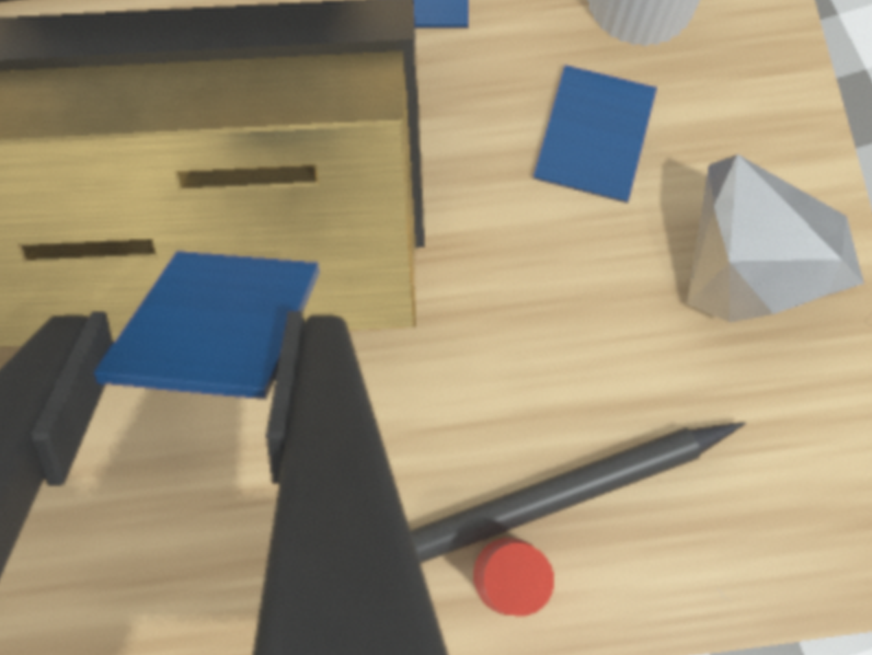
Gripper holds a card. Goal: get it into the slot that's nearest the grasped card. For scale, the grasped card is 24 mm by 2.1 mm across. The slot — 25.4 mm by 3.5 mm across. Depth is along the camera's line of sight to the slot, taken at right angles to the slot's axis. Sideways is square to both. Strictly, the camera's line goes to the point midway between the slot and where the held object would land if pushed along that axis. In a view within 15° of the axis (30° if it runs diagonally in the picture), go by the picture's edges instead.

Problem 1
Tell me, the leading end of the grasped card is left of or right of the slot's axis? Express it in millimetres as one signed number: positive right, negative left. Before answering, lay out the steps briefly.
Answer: Leading end at (248, 261), slot at (247, 178)
Gap along the axis ≈ 24.9 mm
Pushed straight in, it lands at (267, 189)
Its miss has a component of 22.6 px right
Scale that way ≈ 5.5 px/mm
Offset = 22.6 / 5.5 = 4.1 mm
Answer: 4.1
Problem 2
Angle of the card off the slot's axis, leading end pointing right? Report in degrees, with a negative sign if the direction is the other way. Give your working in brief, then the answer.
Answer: Leading end at (248, 261)
30 mm back along its center line: (184, 377)
If it were straight, that would be at (216, 378)
The difference has a component of 31.4 px left
At about 7.45 px/mm, that's 31.4 / 7.45 = 4.2 mm
Its tail end leans asin(4.2 / 30) = 8° that way, so its leading end points right
Answer: 8
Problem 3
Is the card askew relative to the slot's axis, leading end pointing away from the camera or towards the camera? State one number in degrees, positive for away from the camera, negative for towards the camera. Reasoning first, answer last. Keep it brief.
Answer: Leading end at (248, 261)
30 mm back along its center line: (184, 377)
If it were straight, that would be at (216, 378)
The difference has a component of 8.8 px away from the camera
At about 5.51 px/mm, that's 8.8 / 5.51 = 1.6 mm
Its tail end leans asin(1.6 / 30) = 3° that way, so its leading end points towards the camera
Answer: -3
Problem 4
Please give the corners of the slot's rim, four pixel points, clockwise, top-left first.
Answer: (176, 173), (314, 166), (316, 183), (180, 190)
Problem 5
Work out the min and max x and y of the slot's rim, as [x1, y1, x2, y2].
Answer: [176, 166, 316, 190]
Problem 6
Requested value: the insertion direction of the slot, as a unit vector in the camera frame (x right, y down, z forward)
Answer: [-0.02, -0.58, 0.82]
